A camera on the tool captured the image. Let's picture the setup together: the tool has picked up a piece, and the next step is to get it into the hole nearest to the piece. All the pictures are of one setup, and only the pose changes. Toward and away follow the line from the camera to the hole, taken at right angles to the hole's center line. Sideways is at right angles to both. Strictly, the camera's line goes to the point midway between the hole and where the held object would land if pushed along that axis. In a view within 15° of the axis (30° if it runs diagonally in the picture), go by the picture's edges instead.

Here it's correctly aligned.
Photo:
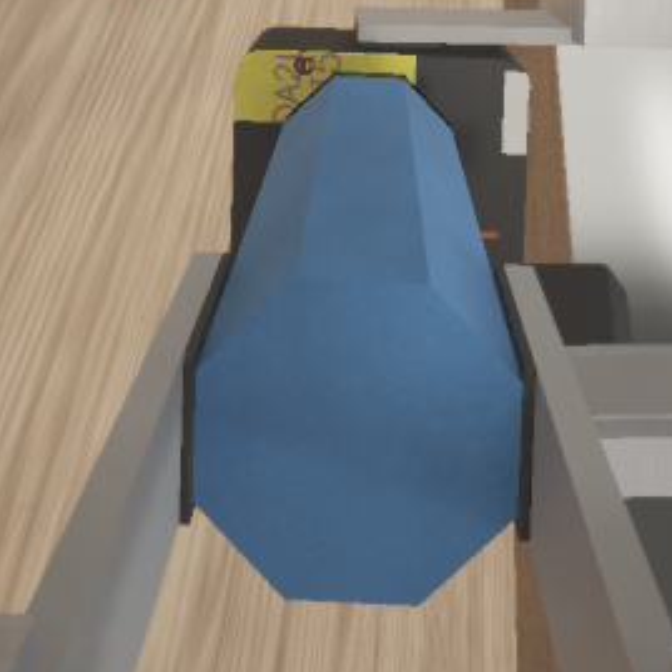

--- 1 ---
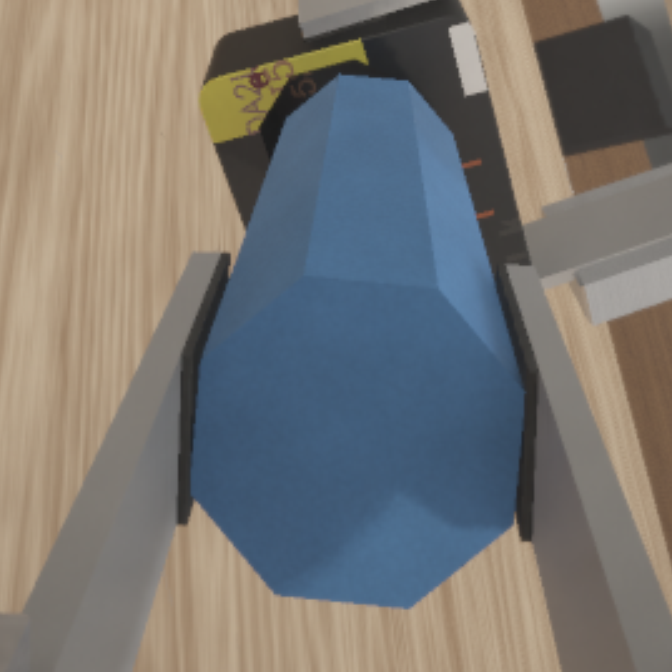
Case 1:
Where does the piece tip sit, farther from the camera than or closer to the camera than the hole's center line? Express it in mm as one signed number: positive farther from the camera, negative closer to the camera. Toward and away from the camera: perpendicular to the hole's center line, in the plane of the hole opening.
-1.4

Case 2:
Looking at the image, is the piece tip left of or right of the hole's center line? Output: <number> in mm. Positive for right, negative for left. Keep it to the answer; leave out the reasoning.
4.8

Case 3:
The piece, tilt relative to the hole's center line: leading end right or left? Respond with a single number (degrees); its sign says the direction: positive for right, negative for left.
3.5

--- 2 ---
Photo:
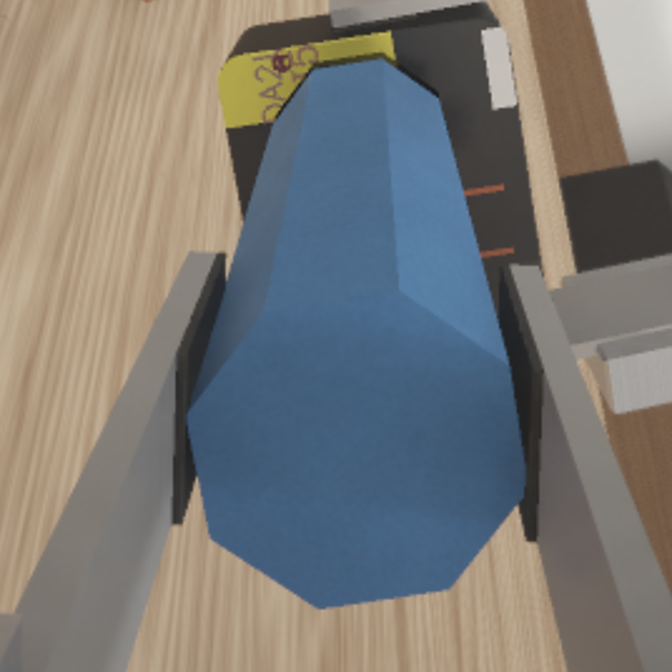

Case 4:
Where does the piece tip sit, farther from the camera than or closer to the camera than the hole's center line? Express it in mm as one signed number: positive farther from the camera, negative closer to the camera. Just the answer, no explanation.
0.0

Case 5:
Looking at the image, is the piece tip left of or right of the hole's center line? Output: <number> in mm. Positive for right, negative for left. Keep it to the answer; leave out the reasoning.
0.0

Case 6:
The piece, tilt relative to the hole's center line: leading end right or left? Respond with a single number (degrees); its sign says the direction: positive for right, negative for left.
-0.4

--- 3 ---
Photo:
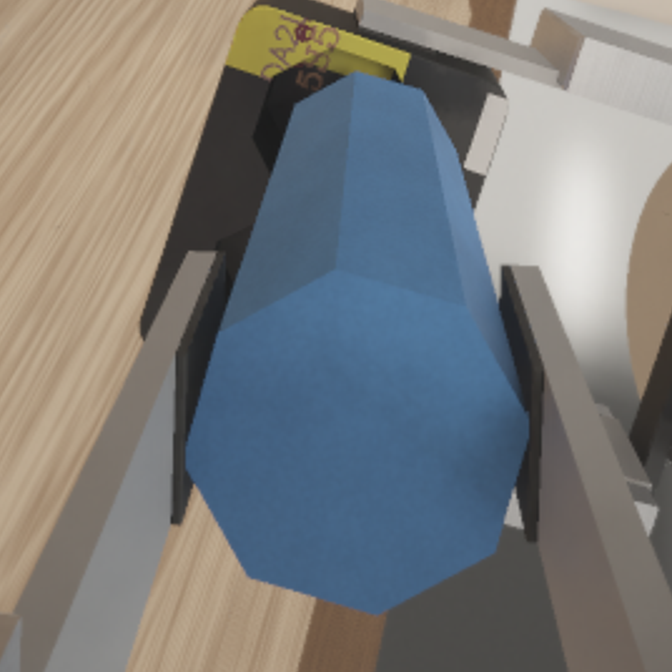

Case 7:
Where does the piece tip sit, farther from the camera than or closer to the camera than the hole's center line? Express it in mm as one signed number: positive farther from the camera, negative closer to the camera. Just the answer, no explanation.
2.2

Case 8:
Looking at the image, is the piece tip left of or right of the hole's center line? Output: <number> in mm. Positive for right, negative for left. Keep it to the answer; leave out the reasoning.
7.0

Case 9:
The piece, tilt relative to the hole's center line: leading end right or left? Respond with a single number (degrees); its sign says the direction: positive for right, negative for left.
0.0

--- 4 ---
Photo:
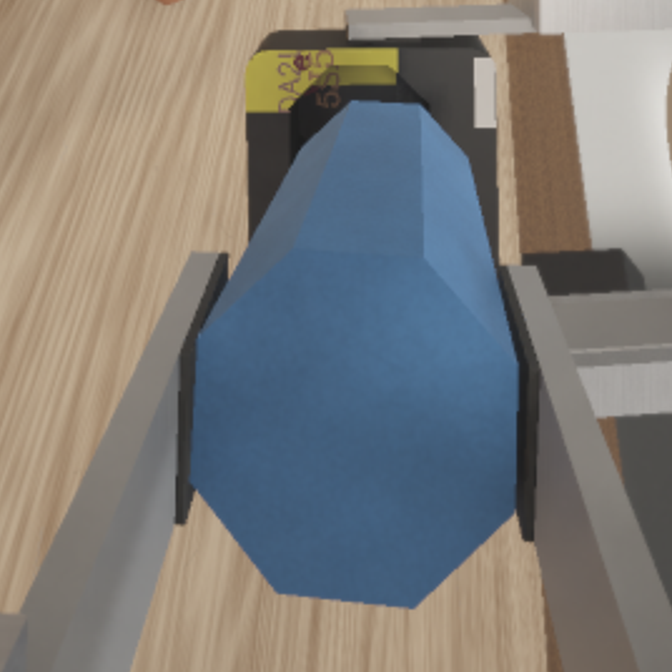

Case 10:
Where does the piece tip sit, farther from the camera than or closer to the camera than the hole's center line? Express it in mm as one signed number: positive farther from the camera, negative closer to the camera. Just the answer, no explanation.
-0.3

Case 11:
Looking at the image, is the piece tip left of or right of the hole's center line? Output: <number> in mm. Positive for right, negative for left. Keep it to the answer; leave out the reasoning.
5.8

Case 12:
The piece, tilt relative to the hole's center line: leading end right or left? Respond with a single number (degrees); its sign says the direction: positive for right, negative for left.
3.4

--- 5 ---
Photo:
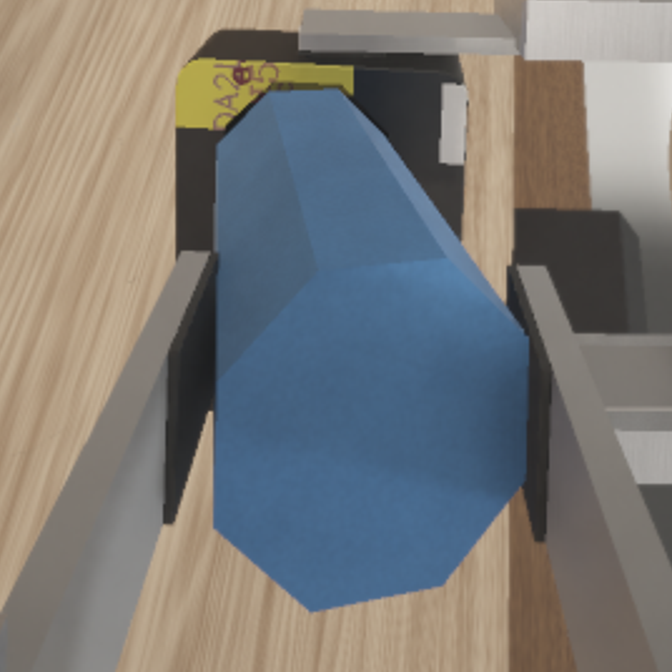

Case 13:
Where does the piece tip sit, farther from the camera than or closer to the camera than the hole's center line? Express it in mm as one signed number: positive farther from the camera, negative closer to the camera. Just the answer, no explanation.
-0.1

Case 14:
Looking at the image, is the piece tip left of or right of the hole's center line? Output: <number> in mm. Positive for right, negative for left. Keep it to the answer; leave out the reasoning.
0.0

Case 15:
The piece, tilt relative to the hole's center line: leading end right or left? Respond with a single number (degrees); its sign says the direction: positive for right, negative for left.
-12.9

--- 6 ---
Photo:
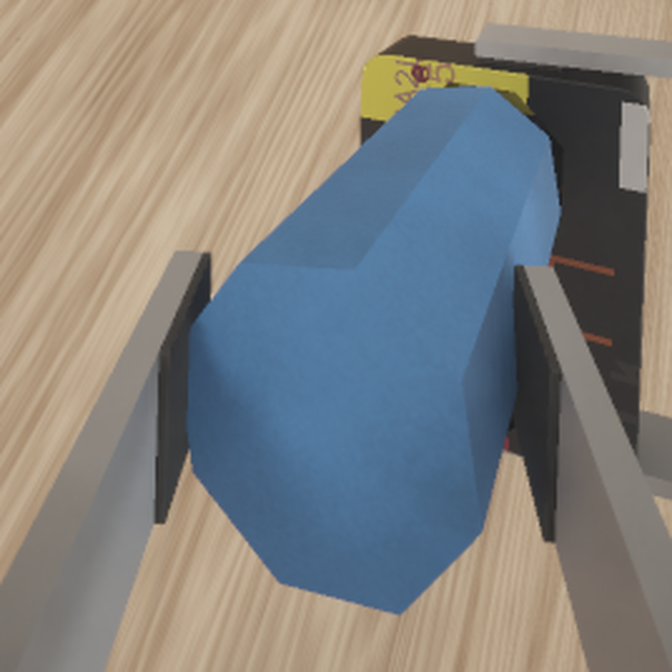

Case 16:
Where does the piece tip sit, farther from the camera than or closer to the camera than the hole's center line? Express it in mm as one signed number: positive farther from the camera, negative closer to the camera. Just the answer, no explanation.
-3.2

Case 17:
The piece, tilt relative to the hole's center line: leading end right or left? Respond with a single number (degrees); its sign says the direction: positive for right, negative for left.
0.0

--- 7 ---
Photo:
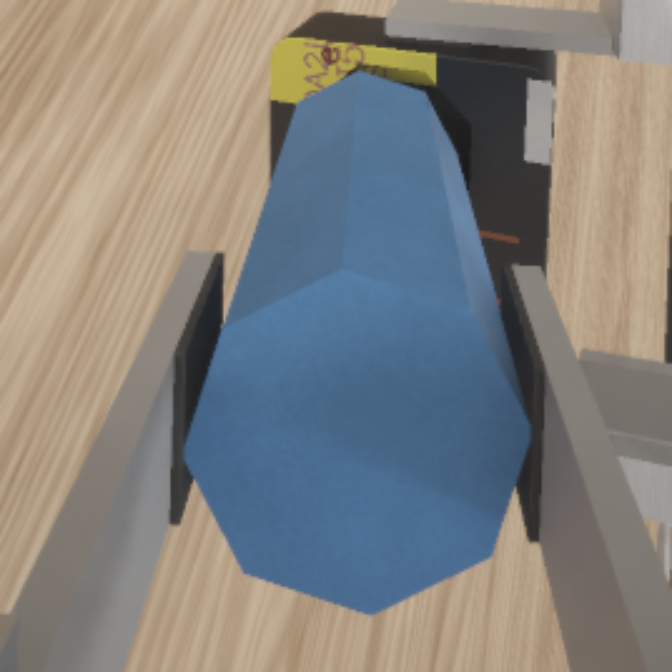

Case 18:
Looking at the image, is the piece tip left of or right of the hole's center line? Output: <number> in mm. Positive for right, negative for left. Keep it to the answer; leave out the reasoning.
-2.9

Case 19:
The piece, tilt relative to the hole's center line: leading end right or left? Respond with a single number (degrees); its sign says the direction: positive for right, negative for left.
-11.8
